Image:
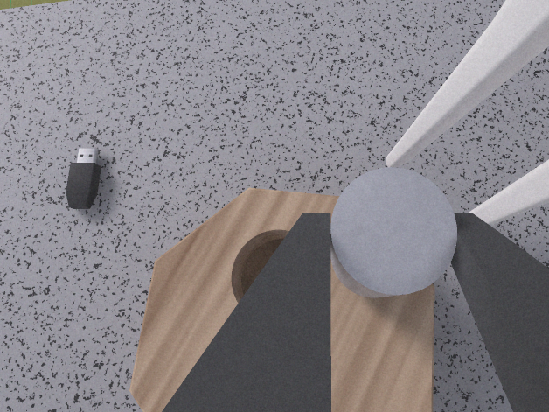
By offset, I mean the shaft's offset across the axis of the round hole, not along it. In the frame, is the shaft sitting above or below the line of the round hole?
Above
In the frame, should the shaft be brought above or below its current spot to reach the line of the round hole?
Below
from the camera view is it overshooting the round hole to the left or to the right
to the right
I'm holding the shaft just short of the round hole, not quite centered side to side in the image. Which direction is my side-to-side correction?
Leftward.
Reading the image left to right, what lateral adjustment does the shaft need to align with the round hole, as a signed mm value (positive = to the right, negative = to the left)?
-32.3 mm
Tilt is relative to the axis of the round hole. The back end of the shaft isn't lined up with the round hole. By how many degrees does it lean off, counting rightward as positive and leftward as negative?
-2°
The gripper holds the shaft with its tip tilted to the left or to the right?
The tip is tilted to the right.
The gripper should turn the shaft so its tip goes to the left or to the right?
So the tip goes to the left.
